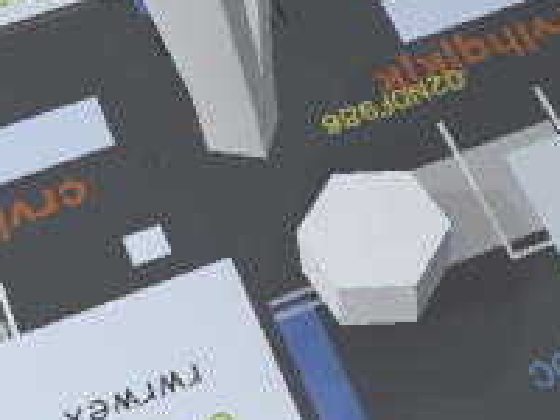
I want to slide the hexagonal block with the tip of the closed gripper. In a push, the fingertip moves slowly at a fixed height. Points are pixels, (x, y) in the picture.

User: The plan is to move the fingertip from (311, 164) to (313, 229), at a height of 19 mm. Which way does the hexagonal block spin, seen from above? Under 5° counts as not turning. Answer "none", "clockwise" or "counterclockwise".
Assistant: counterclockwise
